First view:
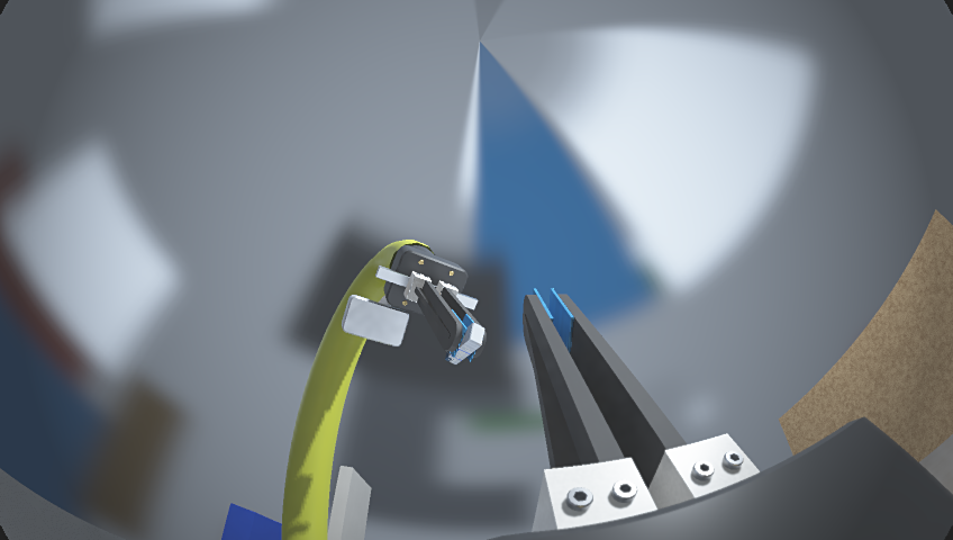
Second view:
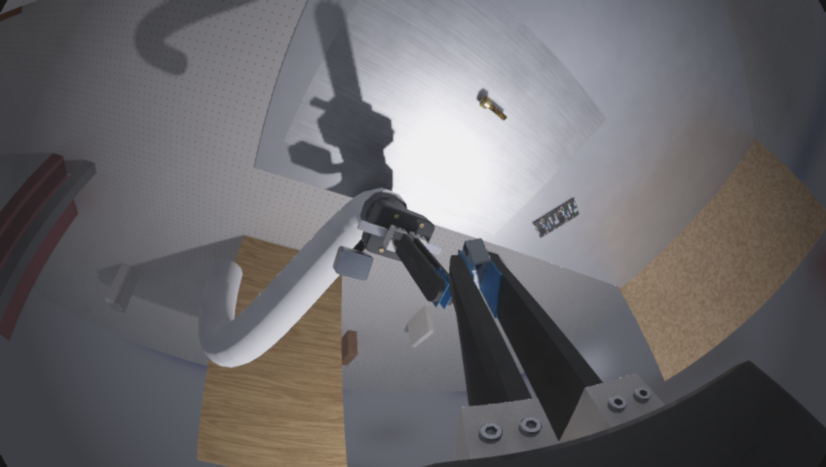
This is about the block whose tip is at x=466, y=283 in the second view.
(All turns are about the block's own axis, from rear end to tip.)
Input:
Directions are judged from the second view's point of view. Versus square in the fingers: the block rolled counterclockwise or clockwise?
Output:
counterclockwise
